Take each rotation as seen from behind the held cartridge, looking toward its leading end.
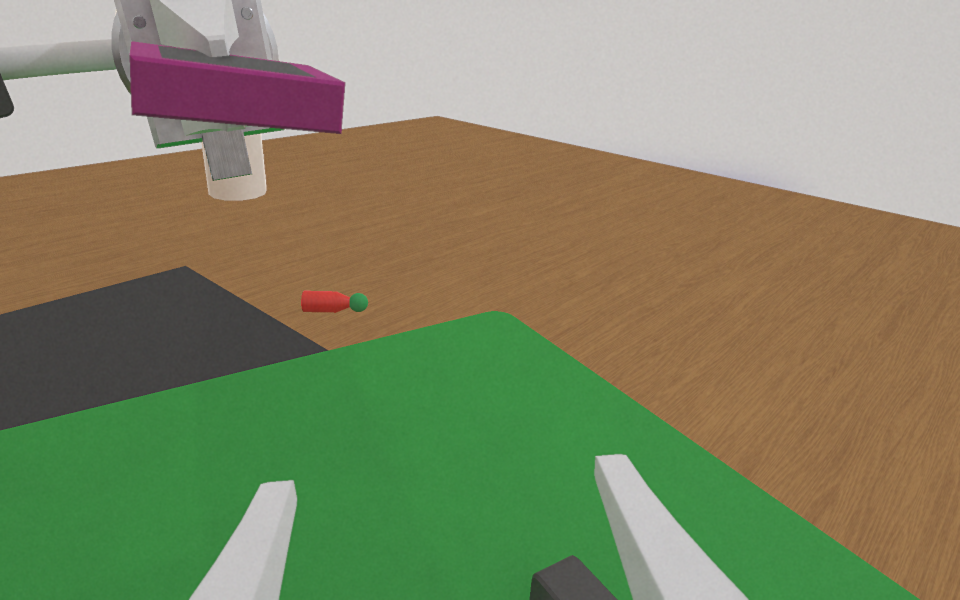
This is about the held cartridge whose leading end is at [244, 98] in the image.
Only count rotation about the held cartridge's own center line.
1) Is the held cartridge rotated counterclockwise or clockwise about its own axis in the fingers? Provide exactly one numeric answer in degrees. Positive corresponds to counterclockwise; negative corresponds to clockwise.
13
